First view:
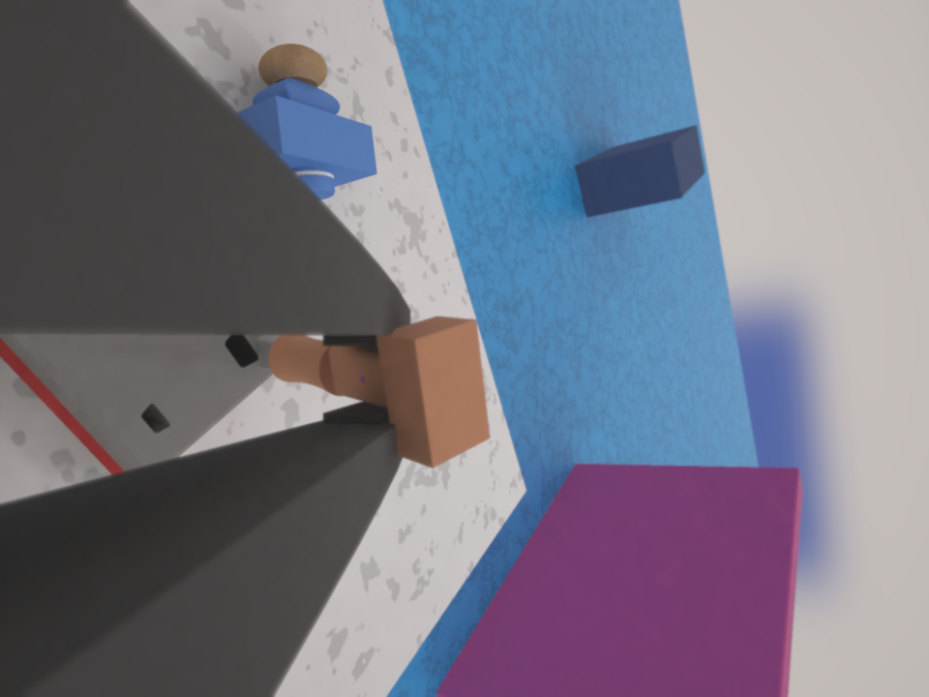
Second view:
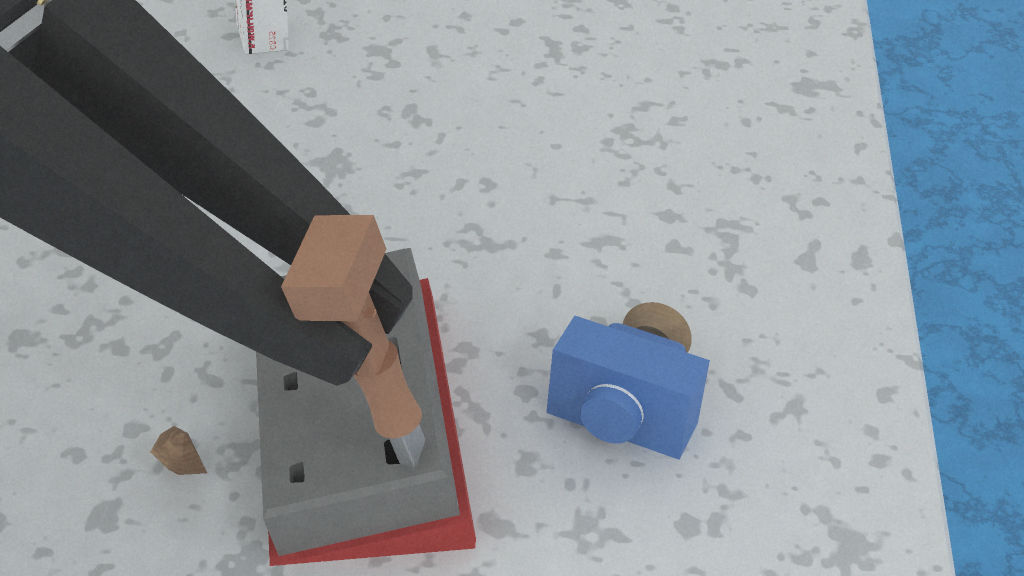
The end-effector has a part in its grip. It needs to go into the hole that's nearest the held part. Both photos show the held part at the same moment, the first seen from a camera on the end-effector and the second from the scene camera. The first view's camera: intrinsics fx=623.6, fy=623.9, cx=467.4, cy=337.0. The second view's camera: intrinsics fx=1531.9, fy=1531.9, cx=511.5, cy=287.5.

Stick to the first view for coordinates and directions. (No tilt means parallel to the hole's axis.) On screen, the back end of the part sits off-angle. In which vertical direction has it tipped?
Down
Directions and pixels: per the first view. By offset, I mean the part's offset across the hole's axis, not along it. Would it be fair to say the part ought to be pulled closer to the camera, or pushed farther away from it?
pulled
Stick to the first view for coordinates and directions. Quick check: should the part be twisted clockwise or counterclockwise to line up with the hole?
counterclockwise
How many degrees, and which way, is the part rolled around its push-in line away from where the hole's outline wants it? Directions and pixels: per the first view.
23° clockwise.
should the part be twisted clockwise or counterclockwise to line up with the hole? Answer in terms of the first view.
counterclockwise
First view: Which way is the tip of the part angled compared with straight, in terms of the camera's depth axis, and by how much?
Away from the camera, 2°
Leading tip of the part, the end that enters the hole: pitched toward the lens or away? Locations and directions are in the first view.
Away
